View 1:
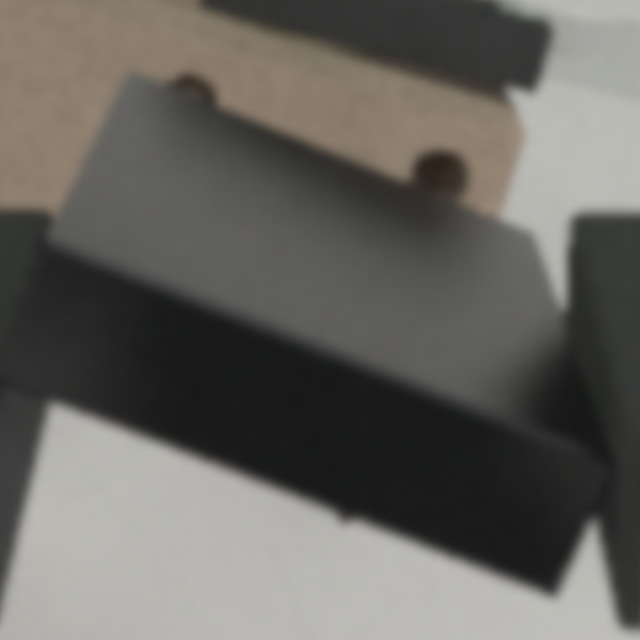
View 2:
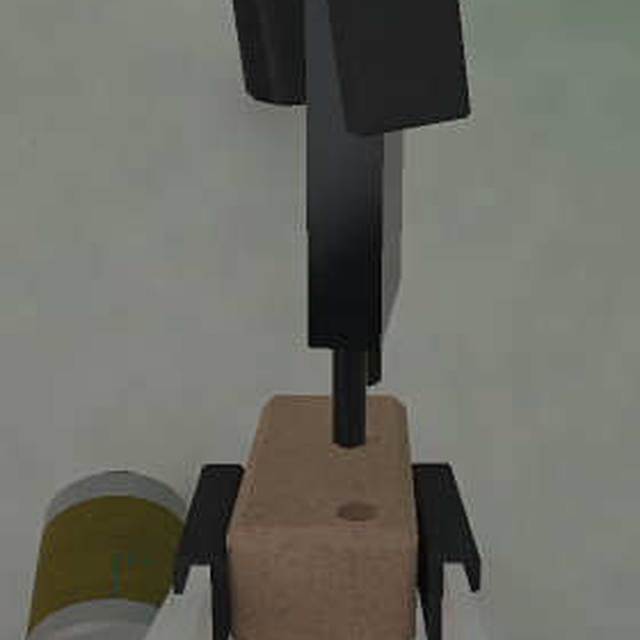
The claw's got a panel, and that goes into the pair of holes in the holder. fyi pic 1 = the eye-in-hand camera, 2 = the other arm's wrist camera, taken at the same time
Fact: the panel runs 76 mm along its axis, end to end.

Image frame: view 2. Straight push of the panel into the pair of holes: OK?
No. Roll the panel 5° counterclockwise, as seen from its back end. Then slide it straight in.
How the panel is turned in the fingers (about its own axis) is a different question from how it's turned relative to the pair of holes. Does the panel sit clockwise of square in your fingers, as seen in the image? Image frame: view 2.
Yes
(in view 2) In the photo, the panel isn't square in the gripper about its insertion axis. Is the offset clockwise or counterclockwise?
Clockwise
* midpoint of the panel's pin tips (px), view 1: [312, 163]
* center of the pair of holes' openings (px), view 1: [314, 141]
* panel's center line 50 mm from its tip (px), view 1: [308, 307]
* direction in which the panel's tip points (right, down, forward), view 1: [-0.03, -0.12, 0.99]
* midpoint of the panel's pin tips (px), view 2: [358, 410]
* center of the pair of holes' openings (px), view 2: [359, 472]
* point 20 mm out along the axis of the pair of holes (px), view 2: [359, 348]
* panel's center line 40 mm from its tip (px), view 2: [360, 144]
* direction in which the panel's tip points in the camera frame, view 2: [0.00, 0.96, 0.27]
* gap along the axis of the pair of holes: 10 mm
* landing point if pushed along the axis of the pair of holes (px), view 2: [358, 471]
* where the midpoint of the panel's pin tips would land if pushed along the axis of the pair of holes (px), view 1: [312, 141]
